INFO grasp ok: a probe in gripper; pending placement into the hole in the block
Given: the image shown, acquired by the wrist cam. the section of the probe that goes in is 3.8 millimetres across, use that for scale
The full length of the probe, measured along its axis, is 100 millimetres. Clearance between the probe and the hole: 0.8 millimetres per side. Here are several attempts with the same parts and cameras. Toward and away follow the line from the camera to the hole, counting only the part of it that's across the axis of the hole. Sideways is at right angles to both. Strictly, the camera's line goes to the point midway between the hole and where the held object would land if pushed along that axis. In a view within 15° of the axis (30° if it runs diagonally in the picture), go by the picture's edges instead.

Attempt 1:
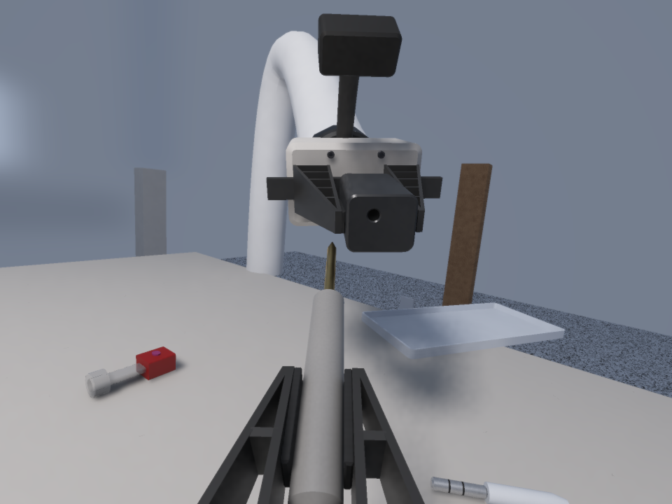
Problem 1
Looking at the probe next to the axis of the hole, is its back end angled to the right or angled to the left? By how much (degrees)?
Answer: 6.6° left
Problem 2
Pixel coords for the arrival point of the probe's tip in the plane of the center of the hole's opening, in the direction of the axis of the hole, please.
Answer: [332, 240]
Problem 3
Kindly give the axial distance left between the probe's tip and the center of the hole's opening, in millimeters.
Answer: 2.8

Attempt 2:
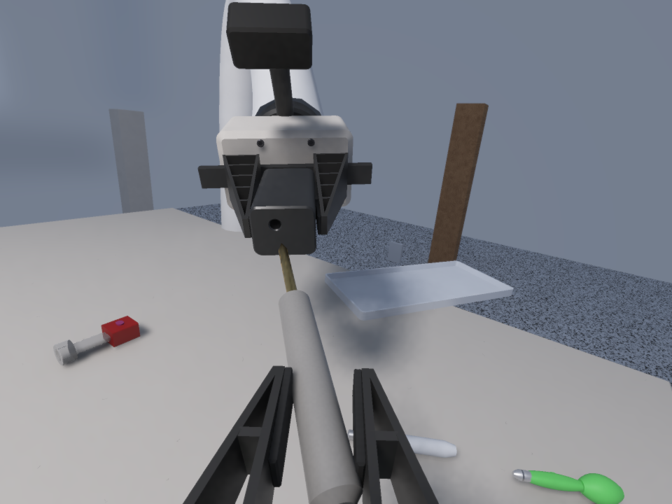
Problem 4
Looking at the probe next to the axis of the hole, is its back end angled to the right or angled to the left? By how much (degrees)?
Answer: 10.1° right
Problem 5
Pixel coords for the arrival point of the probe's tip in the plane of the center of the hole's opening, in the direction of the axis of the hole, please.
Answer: [284, 225]
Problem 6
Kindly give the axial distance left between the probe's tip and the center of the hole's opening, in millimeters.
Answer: 17.2

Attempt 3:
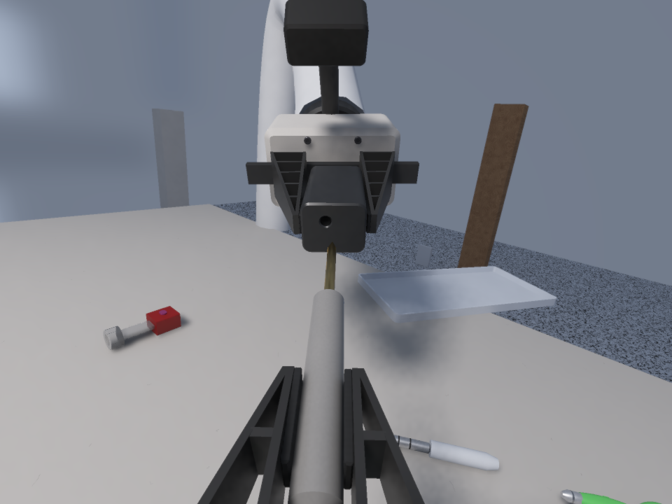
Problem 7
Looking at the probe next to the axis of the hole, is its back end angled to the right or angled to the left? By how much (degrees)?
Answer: 0.0°
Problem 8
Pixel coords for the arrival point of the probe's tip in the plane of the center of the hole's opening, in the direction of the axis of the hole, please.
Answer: [333, 226]
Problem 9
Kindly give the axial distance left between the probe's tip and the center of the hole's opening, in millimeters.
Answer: 14.8

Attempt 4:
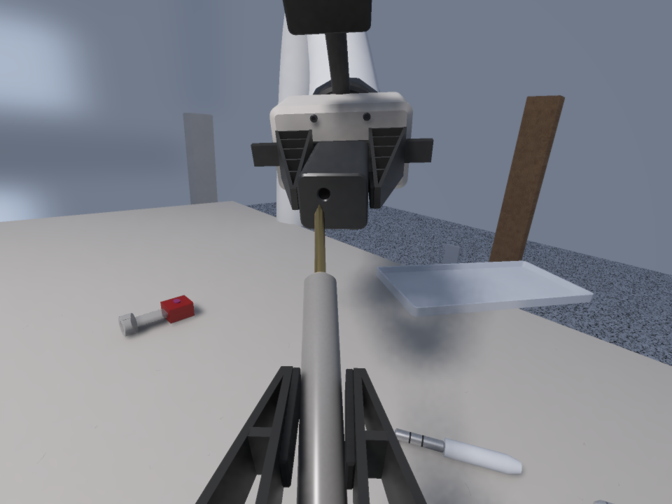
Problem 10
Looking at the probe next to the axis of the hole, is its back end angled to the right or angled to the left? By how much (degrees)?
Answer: 11.6° right
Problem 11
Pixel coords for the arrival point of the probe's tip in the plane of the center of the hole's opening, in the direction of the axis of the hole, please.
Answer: [323, 191]
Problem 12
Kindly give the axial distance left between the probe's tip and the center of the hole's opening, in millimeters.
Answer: 13.8

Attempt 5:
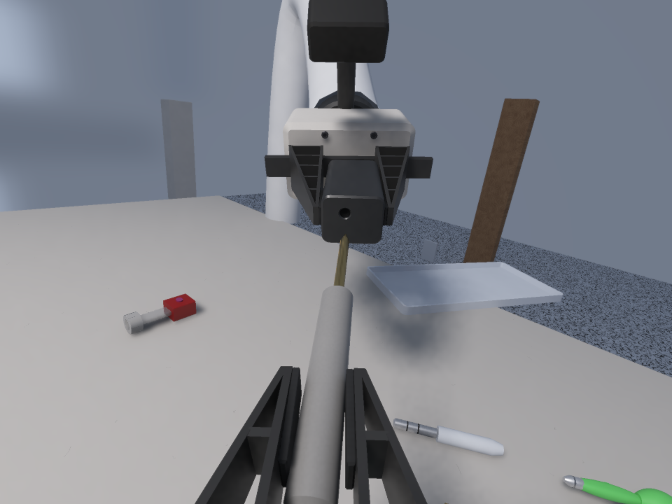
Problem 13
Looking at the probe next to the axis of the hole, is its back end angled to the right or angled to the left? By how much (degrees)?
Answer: 2.7° left
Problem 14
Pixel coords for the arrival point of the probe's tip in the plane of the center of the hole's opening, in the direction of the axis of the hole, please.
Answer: [346, 209]
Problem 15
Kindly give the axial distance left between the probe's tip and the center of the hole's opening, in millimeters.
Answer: 24.0

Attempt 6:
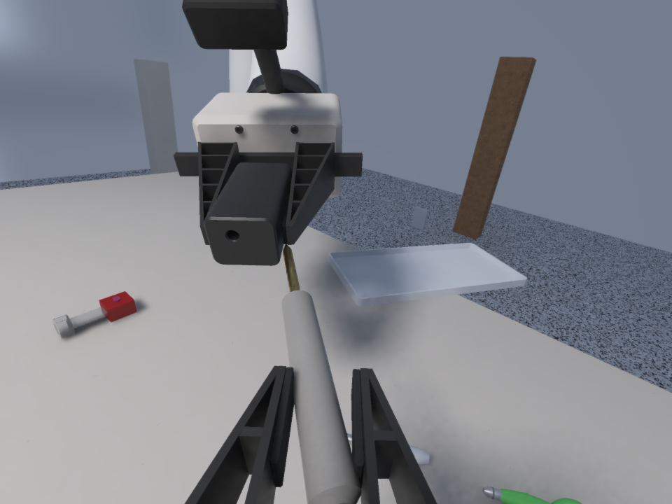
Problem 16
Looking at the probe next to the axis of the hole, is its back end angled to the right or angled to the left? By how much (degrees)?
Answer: 10.4° right
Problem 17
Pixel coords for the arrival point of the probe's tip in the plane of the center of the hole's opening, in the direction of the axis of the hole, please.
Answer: [286, 240]
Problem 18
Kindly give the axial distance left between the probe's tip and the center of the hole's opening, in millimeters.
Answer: 2.4

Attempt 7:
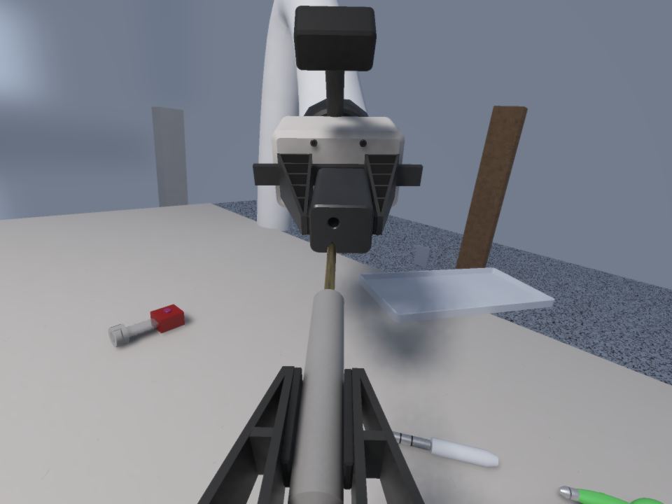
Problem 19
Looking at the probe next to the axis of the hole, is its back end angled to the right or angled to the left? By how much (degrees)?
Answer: 0.0°
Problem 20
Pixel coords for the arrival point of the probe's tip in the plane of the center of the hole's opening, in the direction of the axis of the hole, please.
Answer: [333, 223]
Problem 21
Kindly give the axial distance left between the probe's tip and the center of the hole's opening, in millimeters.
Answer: 18.4

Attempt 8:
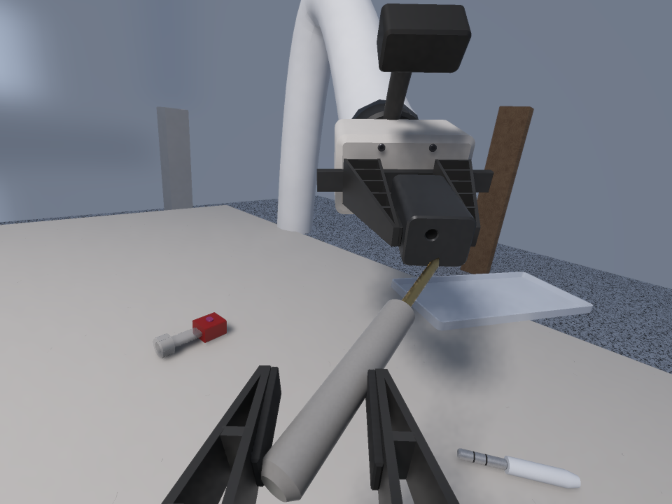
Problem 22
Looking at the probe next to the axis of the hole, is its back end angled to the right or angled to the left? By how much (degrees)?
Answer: 27.4° left
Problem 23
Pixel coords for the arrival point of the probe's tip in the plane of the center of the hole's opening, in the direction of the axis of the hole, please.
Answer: [429, 236]
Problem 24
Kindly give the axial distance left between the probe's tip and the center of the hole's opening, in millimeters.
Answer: 18.3
